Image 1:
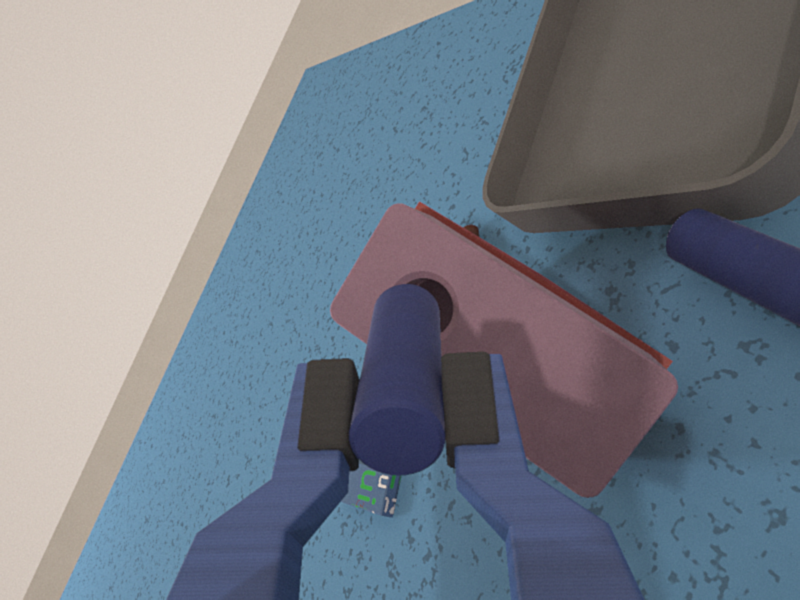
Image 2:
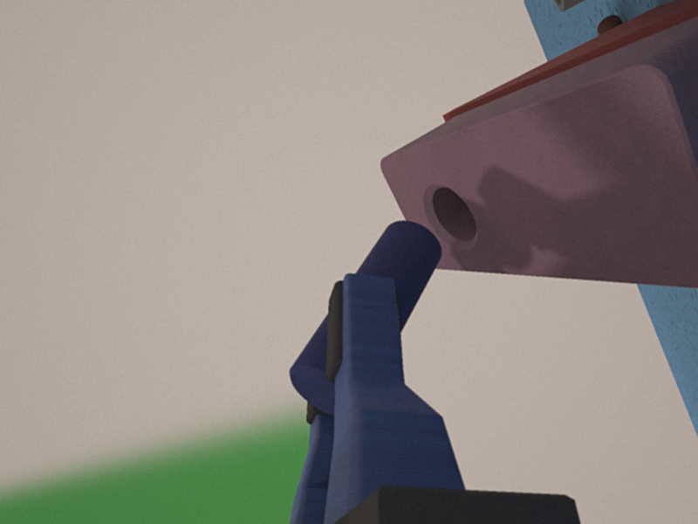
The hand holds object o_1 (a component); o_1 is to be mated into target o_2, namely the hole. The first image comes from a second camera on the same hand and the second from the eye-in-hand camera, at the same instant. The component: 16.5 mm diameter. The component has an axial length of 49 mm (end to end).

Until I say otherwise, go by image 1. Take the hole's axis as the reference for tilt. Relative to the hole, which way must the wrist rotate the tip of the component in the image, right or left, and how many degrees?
Right, 12 degrees

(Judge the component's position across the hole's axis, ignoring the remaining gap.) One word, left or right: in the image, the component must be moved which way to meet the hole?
right

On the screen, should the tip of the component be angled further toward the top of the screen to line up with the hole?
No
